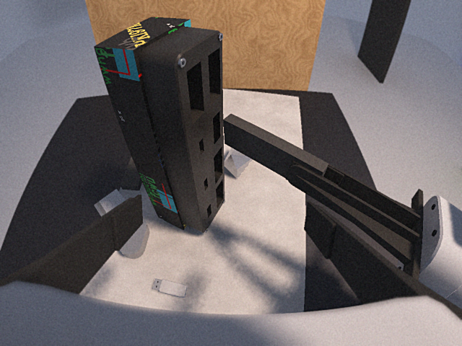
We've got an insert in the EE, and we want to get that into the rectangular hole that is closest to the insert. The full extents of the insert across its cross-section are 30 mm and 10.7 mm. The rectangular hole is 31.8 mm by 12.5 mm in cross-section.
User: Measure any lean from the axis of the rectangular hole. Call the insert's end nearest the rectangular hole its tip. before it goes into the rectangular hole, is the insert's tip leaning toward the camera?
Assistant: no
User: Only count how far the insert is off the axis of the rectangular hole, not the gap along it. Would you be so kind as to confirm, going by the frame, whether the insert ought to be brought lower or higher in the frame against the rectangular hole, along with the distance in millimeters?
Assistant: Lower, 2 mm
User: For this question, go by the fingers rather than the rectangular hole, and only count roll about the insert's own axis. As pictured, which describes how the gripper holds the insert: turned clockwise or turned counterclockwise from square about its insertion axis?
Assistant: It's held turned counterclockwise from square.
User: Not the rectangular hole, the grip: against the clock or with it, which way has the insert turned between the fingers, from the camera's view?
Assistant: against
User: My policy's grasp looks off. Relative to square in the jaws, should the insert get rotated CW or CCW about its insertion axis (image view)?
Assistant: CW
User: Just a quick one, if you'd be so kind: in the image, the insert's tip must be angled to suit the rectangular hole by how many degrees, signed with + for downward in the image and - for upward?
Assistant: +8.1°
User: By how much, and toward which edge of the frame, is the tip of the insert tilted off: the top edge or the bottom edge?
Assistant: 8.1° toward the top edge
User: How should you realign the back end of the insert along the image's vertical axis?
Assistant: Tilt it up
